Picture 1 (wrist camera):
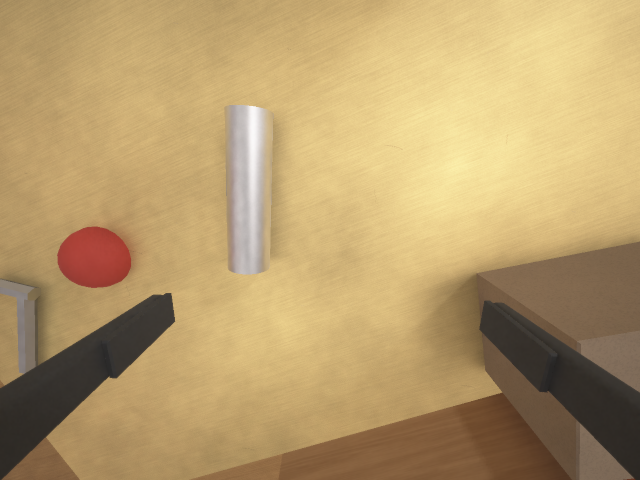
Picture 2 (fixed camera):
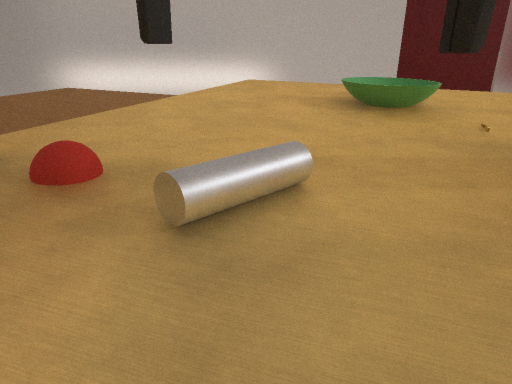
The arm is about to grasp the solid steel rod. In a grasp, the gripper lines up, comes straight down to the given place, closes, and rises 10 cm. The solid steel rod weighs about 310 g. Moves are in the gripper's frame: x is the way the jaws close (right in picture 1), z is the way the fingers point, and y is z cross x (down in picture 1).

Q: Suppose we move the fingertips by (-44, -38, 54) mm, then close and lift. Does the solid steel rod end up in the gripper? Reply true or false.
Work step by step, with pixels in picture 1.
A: Open fingertips: (140, 190) and (348, 193)
Their height above the table: 21 mm
Way in: clear.
The fingers overlap it by 3 mm from their tips.
They meet a corner or a slope.
That's too steep for friction to hold.
Answer: false
